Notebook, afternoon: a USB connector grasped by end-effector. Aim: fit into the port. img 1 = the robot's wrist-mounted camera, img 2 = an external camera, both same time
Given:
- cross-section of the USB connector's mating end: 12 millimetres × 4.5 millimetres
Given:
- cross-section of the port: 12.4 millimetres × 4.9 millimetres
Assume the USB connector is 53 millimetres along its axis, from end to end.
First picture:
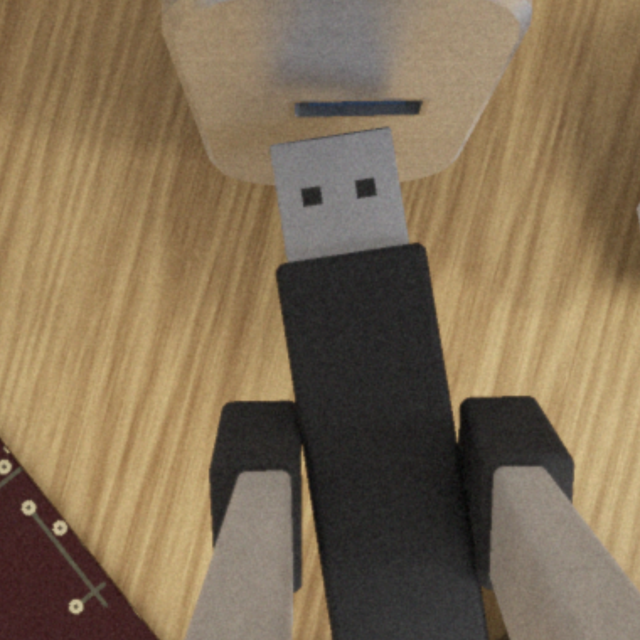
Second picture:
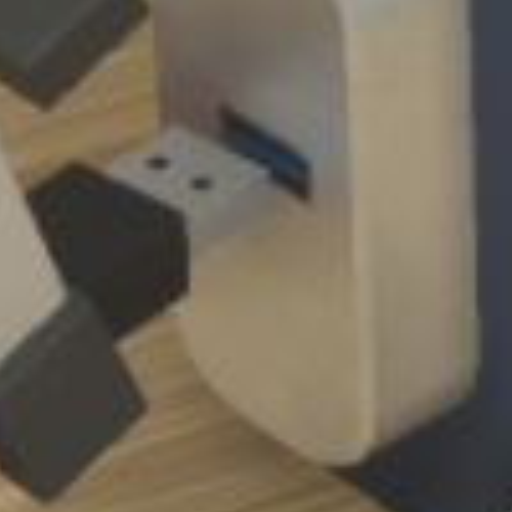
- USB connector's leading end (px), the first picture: [329, 141]
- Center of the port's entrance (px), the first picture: [357, 108]
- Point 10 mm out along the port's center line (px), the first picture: [360, 209]
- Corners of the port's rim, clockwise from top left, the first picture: [294, 101], [423, 99], [418, 114], [295, 116]
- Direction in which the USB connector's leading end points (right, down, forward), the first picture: [-0.15, -0.99, 0.05]
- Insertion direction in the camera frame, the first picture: [-0.02, -1.00, 0.06]
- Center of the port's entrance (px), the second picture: [265, 154]
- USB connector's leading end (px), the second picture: [222, 165]
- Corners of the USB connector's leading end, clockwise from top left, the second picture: [173, 122], [270, 168], [272, 209], [175, 162]
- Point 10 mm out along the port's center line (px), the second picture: [182, 198]
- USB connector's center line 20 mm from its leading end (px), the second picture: [73, 265]
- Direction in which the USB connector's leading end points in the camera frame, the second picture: [0.66, -0.45, 0.60]
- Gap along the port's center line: 2.9 mm
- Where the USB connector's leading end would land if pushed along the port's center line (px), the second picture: [246, 153]
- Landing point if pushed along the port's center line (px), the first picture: [328, 112]

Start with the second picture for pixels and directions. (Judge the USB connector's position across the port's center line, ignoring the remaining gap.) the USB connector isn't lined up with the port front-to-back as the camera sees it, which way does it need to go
forward, toward the camera

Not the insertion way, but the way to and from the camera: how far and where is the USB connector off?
3.0 mm too far from the camera

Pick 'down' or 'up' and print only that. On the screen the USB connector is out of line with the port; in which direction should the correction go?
down

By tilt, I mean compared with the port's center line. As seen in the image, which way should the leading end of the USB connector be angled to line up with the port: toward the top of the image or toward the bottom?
bottom

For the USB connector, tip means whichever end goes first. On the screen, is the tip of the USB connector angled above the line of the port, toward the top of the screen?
Yes

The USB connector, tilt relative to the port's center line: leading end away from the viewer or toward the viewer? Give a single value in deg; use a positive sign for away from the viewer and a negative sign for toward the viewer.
6

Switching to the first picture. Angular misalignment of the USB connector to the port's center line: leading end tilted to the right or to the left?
Left

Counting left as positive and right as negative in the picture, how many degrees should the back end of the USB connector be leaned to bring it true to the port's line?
8°
